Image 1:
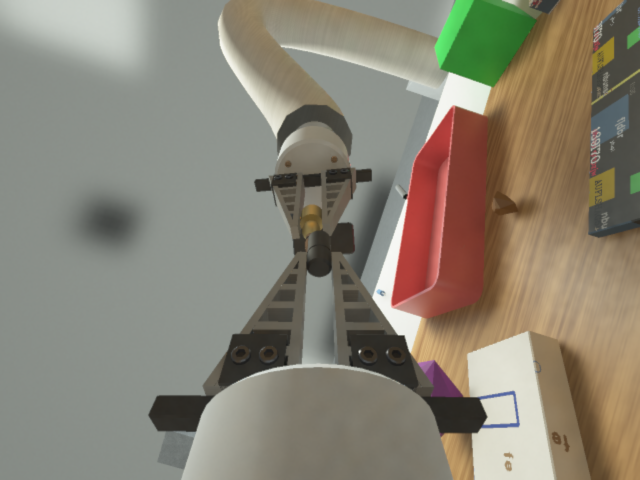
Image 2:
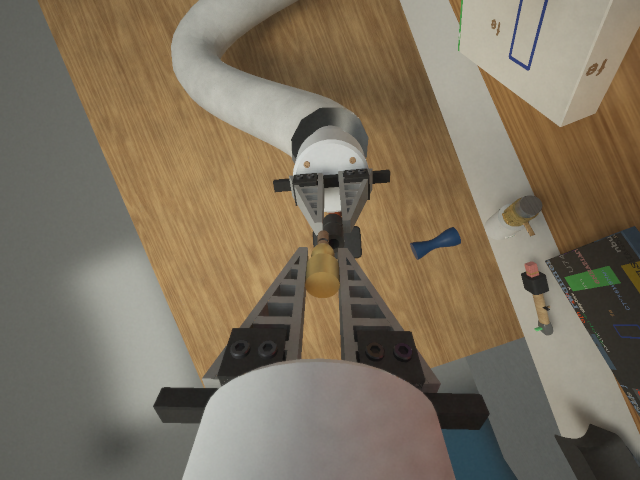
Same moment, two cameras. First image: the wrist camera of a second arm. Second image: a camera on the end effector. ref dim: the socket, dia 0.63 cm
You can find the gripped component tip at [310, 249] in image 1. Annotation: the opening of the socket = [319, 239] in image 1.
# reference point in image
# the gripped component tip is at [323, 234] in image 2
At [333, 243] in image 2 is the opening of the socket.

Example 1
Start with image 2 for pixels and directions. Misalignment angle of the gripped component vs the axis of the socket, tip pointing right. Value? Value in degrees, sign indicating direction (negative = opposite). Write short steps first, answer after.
Tip at [323, 234]
30 mm back along its center line: [322, 272]
If it were straight, that would be at [322, 272]
The difference has a component of 0.0 px left
At about 2.38 px/mm, that's 0.0 / 2.38 = 0.0 mm
Its rear end leans asin(0.0 / 30) = 0° that way
Answer: 0
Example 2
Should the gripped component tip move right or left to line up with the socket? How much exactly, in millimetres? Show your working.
Tip at [323, 234], socket at [333, 243]
Gap along the axis ≈ 0.2 mm
Pushed straight in, it lands at [323, 234]
Its miss has a component of 10.1 px left
Scale that way ≈ 1.96 px/mm
Offset = 10.1 / 1.96 = 5.2 mm
Answer: 5.2 mm right
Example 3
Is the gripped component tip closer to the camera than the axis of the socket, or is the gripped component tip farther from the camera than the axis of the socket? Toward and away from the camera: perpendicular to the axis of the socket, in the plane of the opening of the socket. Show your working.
Tip at [323, 234], socket at [333, 243]
Gap along the axis ≈ 0.2 mm
Pushed straight in, it lands at [323, 234]
Its miss has a component of 9.5 px closer to the camera
Scale that way ≈ 1.65 px/mm
Offset = 9.5 / 1.65 = 5.8 mm
Answer: Closer
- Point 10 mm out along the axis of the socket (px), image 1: [319, 229]
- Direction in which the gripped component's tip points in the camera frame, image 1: [0.00, 0.55, -0.83]
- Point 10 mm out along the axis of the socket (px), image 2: [333, 255]
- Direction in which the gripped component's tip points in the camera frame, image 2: [0.02, -0.54, 0.84]
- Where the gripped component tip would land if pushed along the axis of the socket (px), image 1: [310, 249]
